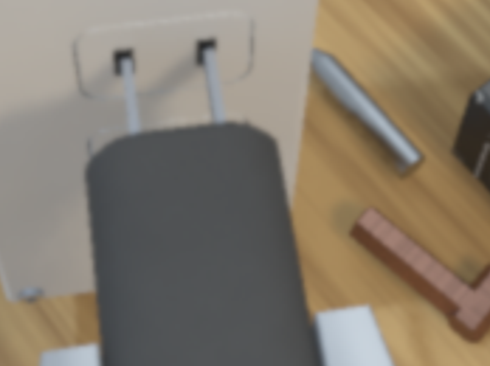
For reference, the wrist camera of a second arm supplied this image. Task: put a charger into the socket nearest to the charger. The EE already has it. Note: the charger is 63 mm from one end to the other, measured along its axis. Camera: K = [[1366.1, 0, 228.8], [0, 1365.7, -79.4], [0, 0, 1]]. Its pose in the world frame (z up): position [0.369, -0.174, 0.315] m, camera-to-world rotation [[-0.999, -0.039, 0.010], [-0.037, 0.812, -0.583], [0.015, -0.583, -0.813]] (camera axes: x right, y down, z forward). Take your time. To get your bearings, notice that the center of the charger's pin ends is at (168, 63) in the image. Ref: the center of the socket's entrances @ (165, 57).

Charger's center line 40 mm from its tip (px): (203, 314)
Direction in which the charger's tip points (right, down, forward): [-0.15, -0.80, 0.58]
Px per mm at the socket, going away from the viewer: 3.2
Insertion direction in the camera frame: [-0.15, -0.80, 0.57]
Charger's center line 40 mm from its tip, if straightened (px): (203, 315)
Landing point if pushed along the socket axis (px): (167, 57)

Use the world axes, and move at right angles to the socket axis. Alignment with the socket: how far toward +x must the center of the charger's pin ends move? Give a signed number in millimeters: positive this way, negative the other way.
0.4

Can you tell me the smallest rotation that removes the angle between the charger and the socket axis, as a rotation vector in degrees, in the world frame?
[0, 0, 0]

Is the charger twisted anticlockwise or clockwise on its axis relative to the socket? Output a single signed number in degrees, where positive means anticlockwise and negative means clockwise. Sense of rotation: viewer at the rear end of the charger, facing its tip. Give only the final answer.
0
